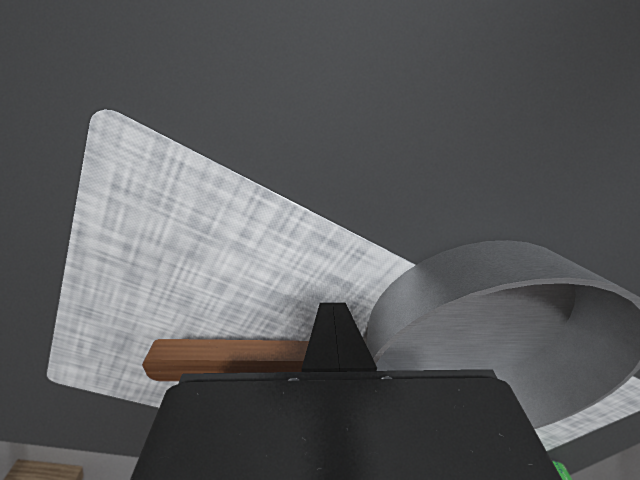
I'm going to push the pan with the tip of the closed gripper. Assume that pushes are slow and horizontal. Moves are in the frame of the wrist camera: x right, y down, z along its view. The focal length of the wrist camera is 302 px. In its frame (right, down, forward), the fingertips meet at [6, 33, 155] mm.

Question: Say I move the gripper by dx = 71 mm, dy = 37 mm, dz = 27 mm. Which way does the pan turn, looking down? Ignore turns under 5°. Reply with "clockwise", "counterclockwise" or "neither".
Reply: neither
